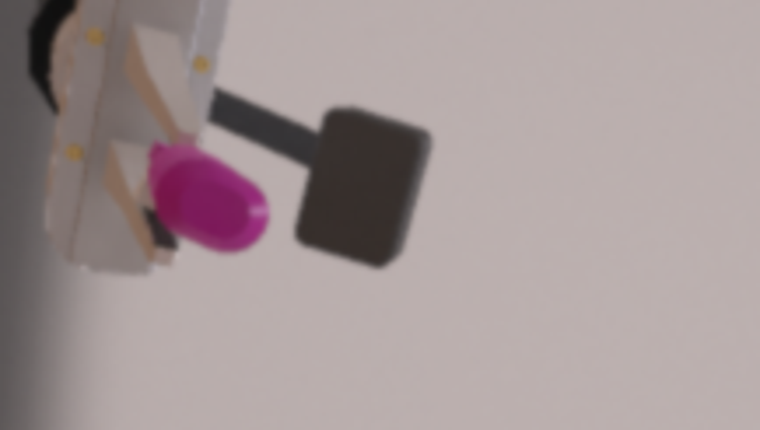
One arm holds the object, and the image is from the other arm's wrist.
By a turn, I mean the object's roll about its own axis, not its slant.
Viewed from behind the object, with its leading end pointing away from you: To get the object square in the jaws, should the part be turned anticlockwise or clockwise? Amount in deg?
15 deg clockwise
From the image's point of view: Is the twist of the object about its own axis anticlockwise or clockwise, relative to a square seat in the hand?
clockwise
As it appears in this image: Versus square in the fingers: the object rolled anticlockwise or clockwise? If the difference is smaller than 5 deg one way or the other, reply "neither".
clockwise
